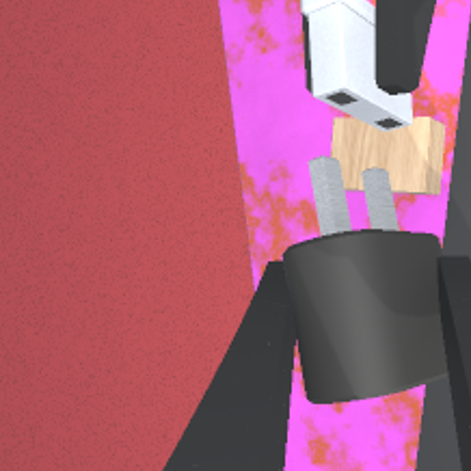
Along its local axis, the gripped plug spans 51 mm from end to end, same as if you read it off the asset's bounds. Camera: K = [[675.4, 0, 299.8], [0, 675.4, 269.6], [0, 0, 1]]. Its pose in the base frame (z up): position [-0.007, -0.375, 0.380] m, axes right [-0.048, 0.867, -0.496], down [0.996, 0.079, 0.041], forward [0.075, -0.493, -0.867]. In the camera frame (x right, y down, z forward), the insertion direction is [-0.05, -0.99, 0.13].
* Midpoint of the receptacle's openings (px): (366, 111)
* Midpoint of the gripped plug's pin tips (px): (350, 164)
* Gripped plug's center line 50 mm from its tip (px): (389, 380)
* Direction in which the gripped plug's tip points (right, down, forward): [-0.17, -0.98, 0.11]
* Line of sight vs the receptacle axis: 70°
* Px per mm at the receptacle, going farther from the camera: 1.5
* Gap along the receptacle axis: 13.1 mm
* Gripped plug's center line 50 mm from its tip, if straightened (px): (364, 383)
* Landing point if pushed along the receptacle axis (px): (346, 110)
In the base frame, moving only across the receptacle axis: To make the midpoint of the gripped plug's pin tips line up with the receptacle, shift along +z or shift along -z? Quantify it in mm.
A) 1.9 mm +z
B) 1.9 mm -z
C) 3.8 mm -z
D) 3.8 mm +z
C
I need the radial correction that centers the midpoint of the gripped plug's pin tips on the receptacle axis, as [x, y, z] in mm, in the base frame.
[-0.1, 3.3, -3.8]
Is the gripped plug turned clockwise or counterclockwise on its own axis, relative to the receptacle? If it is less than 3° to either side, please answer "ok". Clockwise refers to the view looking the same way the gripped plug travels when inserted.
ok
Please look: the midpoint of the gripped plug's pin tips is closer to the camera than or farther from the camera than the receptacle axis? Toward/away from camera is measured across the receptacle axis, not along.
Closer
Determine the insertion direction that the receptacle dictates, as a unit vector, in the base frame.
[-0.97, -0.19, -0.13]
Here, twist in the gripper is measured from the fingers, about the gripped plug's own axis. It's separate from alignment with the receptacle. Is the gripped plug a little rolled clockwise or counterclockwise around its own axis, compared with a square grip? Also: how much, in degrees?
Counterclockwise, 31°
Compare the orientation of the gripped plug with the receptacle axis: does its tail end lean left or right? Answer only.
Right
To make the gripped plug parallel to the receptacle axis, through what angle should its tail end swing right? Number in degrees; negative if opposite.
-6
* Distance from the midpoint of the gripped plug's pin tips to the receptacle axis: 5.0 mm
